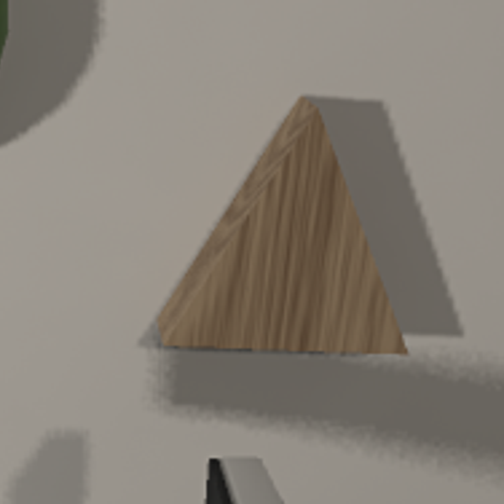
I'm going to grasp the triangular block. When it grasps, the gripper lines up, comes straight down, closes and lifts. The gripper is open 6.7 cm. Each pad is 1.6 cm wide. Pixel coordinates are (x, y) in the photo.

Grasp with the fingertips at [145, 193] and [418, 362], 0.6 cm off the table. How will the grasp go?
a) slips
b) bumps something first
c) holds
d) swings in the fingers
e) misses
c
